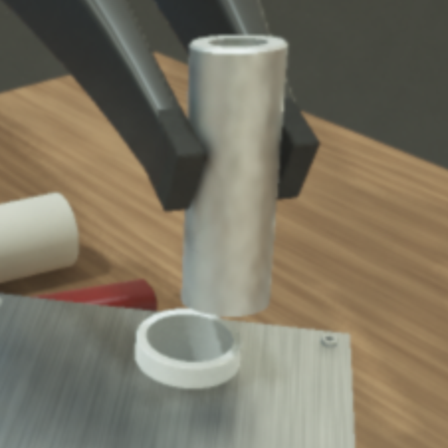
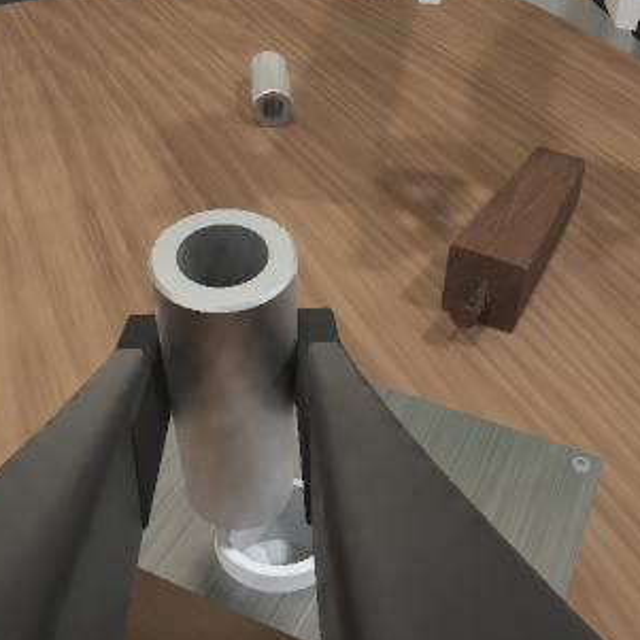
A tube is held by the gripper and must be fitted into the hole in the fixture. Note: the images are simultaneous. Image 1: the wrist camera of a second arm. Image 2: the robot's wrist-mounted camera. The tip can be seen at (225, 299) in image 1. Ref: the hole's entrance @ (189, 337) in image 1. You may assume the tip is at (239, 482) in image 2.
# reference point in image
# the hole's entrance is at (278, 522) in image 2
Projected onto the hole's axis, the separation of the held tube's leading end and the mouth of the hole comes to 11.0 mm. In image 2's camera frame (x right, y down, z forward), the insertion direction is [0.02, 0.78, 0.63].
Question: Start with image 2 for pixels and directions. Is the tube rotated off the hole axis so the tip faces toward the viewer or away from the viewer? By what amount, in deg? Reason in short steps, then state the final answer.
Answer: If it were straight, the tube would be seen about 41° from end-on
It's seen about 32° from end-on
Its upper end leans 41 - 32 = 9° toward the viewer, so its tip points away from the viewer
Answer: Away, 9°
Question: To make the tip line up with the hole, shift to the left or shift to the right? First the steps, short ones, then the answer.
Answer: Tip at (239, 482), hole at (278, 522)
Gap along the axis ≈ 11.0 mm
Pushed straight in, it lands at (240, 516)
Its miss has a component of 38.2 px to the left
Scale that way ≈ 4.75 px/mm
Offset = 38.2 / 4.75 = 8.0 mm
Answer: Right
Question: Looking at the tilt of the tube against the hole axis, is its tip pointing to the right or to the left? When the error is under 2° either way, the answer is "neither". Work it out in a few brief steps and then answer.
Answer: Tip at (239, 482)
50 mm back along its center line: (226, 314)
If it were straight, that would be at (232, 278)
The difference has a component of 5.2 px to the left
At about 6.25 px/mm, that's 5.2 / 6.25 = 0.8 mm
Its upper end leans asin(0.8 / 50) = 1° that way, so its tip points to the right
Answer: neither
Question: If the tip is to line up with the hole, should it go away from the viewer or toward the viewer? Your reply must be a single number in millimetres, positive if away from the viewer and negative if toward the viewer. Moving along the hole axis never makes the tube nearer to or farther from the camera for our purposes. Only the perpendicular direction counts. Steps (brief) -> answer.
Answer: Image 2: tip at (239, 482), hole at (278, 522)
Image 1: tip at (225, 299), hole at (189, 337)
Let g be the gap along the axis, d the offset away from image 2's camera, and s the offset to the right in image 2
s ≈ -8.0 mm
In image 2 it looks 7.9 mm out along the axis: 0.63 g + 0.78 d + 0.03 s = 7.9
In image 1 it looks 10.2 mm out along the axis: 0.83 g - 0.5 d - 0.24 s = 10.2
Solving: g = 10.9 mm, d = 1.6 mm
Answer: -1.6
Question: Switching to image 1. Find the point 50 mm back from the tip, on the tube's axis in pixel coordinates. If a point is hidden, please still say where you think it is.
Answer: (235, 99)
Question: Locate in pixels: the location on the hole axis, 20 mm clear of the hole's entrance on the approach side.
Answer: (196, 269)
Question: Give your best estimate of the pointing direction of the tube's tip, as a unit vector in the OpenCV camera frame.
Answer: [0.04, 0.90, 0.42]
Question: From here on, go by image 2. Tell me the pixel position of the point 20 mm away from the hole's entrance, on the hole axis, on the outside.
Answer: (279, 458)
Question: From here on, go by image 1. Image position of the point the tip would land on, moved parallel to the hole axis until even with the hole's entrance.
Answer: (220, 335)
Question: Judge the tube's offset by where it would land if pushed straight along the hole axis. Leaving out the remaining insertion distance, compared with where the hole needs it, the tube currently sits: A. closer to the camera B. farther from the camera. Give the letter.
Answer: B
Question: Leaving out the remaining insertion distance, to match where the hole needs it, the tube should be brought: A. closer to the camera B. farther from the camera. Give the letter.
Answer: A
